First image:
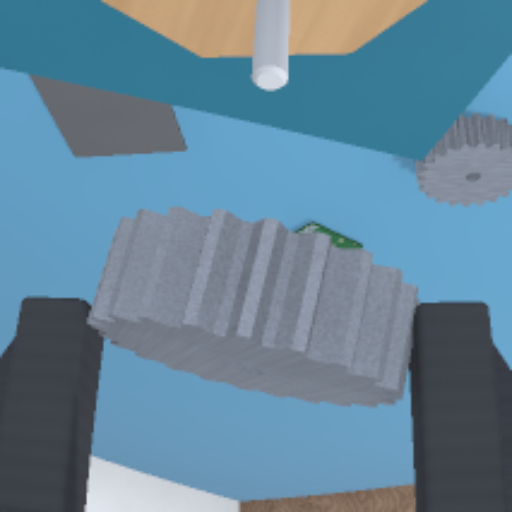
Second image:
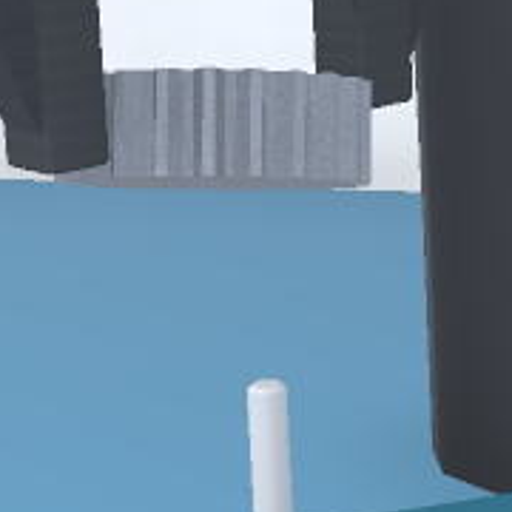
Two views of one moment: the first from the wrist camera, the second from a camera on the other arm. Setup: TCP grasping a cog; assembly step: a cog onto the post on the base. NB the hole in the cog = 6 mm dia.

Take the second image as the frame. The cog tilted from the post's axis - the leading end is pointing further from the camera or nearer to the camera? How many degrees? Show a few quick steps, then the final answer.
If it were straight, the cog would be seen about 78° from end-on
It's seen about 93° from end-on
Its back end leans 93 - 78 = 15° further from the camera, so its leading end points nearer to the camera
Answer: nearer, 15°

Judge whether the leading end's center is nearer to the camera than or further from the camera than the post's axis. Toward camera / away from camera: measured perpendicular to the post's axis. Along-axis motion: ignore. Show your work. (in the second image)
The second image: leading end at (212, 183), post at (266, 383)
The first image: leading end at (265, 273), post at (269, 81)
Let g be the gap along the axis, d the offset away from the second image's camera, and s the offset to the right in the second image
s ≈ -5.8 mm
In the second image it looks 27.5 mm out along the axis: 0.96 g + 0.29 d = 27.5
In the first image it looks 0.6 mm across the axis (right is positive): -0.55 d - 0.83 s = 0.6
Solving: g = 26.3 mm, d = 7.7 mm
Answer: further

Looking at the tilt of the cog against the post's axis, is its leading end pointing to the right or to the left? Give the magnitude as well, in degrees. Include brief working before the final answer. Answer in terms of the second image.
Leading end at (212, 183)
10 mm back along its center line: (212, 109)
If it were straight, that would be at (207, 110)
The difference has a component of 4.9 px to the right
At about 7.41 px/mm, that's 4.9 / 7.41 = 0.7 mm
Its back end leans asin(0.7 / 10) = 4° that way, so its leading end points to the left
Answer: left, 4°

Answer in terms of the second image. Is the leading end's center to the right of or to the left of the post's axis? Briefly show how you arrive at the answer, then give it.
Leading end at (212, 183), post at (266, 383)
Gap along the axis ≈ 26.4 mm
Pushed straight on, it lands at (223, 370)
Its miss has a component of 42.6 px to the left
Scale that way ≈ 7.3 px/mm
Offset = 42.6 / 7.3 = 5.8 mm
Answer: left
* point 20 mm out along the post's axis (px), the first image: (264, 195)
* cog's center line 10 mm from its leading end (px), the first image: (249, 342)
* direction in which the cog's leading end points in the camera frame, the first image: [0.21, -0.89, 0.40]
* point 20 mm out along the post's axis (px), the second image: (258, 240)
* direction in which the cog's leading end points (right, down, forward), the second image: [-0.01, 1.00, 0.03]
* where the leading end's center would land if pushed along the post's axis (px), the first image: (271, 122)

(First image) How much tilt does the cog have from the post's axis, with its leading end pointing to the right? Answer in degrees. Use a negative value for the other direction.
11
